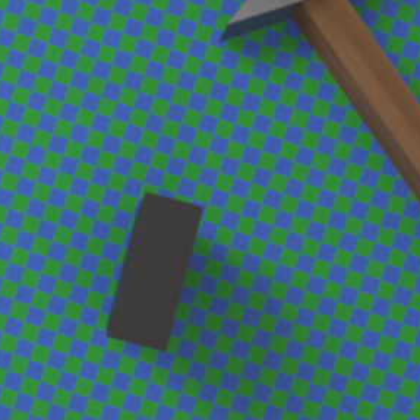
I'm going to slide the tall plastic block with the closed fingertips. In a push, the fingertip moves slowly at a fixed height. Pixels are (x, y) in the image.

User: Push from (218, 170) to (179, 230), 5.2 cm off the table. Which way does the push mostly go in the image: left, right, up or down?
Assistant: down

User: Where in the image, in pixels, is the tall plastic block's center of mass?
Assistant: (149, 274)

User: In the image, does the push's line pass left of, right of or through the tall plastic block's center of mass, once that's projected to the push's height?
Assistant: Through it

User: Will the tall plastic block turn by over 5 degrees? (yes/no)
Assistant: no
